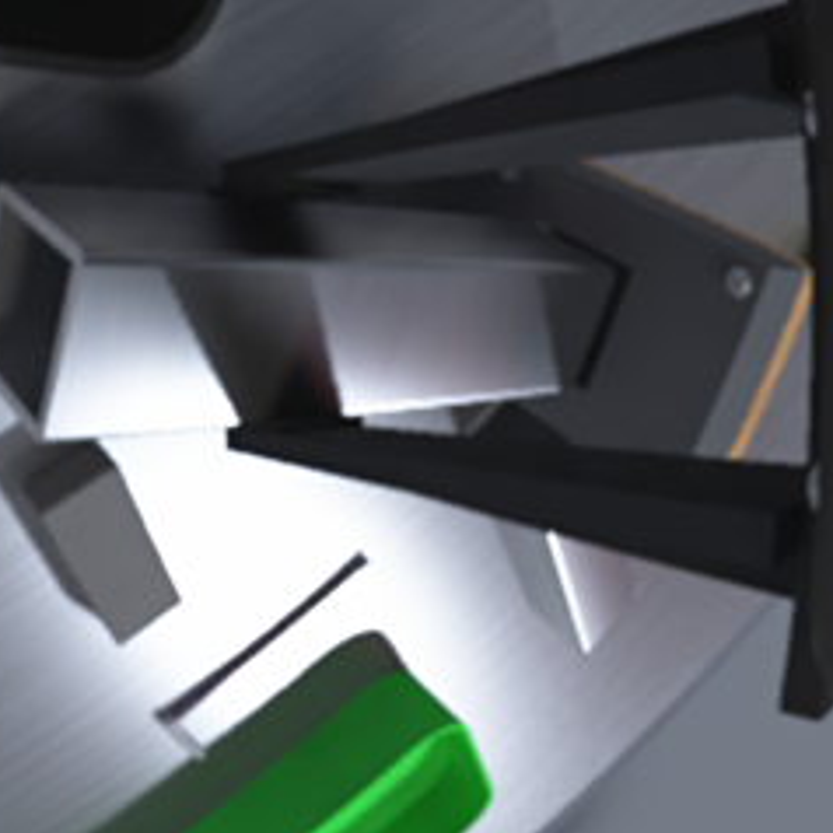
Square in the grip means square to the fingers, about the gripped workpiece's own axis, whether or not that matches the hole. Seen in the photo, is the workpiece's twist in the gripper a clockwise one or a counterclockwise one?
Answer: It's a clockwise twist.
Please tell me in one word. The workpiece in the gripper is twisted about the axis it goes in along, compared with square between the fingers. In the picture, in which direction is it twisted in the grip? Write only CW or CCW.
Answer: CW
